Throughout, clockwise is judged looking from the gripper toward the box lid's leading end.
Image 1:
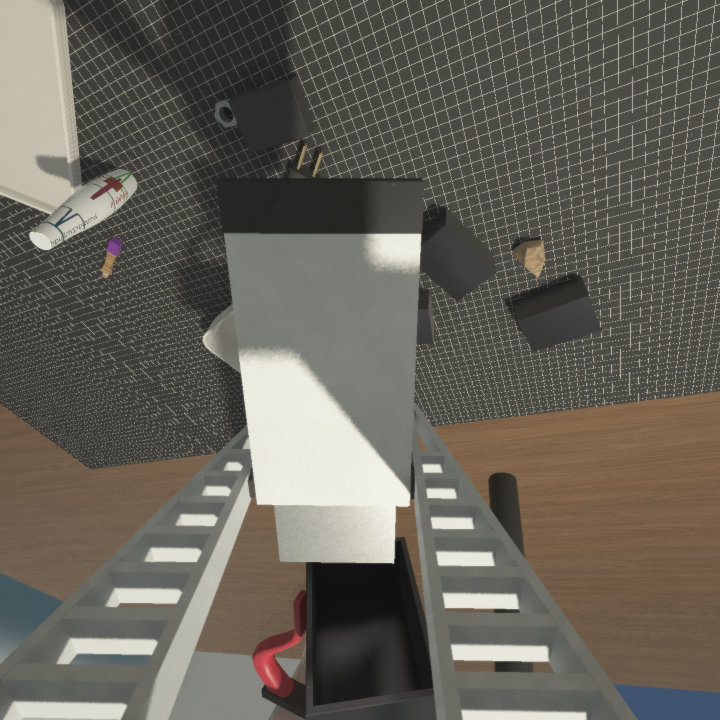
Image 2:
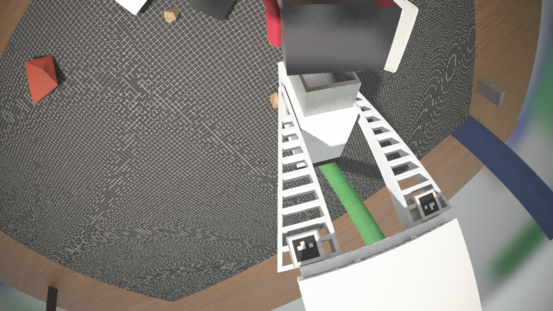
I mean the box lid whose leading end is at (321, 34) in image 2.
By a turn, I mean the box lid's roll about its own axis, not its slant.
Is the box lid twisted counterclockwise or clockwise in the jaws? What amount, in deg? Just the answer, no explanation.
Clockwise, 30°

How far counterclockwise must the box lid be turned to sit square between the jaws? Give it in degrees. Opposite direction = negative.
30
